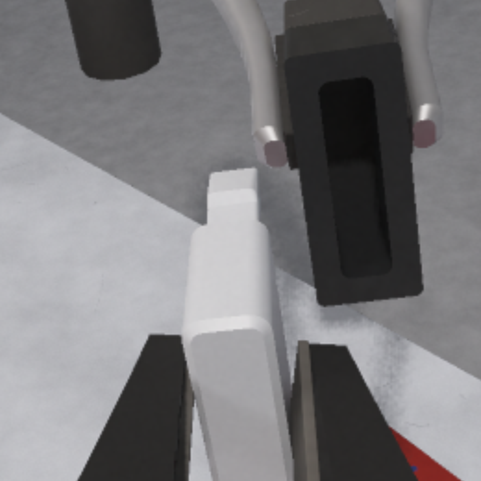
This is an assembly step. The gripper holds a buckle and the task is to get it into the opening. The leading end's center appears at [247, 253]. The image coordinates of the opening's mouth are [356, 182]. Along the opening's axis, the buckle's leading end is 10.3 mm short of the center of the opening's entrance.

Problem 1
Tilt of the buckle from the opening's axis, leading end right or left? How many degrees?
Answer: left, 1 deg
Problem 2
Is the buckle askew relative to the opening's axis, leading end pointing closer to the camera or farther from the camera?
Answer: closer
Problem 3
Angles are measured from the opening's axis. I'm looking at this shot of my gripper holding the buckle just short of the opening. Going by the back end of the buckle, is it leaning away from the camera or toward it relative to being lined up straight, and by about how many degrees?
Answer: Away from the camera, 8°
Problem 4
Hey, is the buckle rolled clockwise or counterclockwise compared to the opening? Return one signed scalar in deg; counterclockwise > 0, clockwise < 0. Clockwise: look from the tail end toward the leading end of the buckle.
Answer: -1
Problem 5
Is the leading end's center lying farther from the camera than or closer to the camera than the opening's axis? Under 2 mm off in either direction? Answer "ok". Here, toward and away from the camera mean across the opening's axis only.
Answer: farther
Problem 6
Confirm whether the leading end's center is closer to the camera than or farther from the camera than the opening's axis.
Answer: farther
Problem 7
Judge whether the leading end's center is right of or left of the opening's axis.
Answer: left
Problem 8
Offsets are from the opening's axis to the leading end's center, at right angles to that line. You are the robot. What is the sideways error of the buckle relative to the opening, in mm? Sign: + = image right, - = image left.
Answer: -17 mm
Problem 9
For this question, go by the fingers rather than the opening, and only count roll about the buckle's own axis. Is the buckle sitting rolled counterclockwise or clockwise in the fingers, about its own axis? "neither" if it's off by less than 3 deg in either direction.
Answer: counterclockwise
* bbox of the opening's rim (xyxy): [317, 75, 393, 279]
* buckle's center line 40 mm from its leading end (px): [246, 439]
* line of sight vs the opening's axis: 21 deg
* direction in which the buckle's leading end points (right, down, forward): [0.02, -0.53, 0.85]
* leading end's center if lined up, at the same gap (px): [361, 207]
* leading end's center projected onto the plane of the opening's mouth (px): [249, 226]
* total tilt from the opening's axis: 8 deg
